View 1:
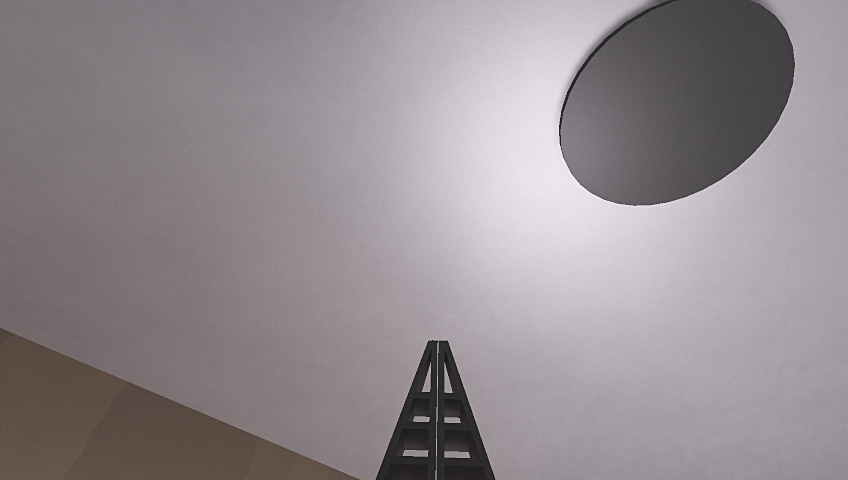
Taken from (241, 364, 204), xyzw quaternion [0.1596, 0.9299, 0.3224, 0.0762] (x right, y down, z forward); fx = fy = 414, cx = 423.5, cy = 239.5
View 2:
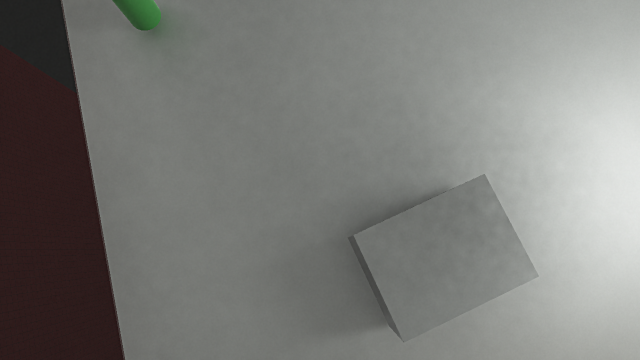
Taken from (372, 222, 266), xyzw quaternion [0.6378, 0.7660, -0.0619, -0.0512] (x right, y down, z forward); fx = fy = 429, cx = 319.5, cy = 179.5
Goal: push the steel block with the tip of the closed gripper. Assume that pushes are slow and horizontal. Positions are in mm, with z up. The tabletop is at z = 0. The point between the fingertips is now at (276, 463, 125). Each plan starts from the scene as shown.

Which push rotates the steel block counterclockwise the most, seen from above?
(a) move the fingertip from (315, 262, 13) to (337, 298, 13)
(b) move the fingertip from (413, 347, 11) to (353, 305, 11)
(b)

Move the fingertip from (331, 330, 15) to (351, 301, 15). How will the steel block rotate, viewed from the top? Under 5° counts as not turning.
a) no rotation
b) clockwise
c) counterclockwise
a

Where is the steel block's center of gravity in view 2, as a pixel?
(433, 255)

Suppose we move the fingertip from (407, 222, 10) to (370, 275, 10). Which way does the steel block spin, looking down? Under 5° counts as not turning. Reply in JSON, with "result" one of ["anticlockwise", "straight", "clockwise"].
{"result": "straight"}

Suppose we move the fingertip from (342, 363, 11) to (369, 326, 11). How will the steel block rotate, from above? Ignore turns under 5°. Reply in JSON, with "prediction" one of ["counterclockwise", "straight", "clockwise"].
{"prediction": "clockwise"}

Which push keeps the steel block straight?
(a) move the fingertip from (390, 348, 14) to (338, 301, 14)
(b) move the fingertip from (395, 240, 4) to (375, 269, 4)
(b)

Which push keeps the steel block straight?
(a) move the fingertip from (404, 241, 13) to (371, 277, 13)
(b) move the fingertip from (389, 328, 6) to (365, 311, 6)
(a)

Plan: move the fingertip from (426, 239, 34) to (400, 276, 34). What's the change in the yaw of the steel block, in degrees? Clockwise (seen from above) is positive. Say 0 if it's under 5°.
-11

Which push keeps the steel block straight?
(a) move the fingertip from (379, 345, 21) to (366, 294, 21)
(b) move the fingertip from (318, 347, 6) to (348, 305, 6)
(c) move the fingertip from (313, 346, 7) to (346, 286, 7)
(b)
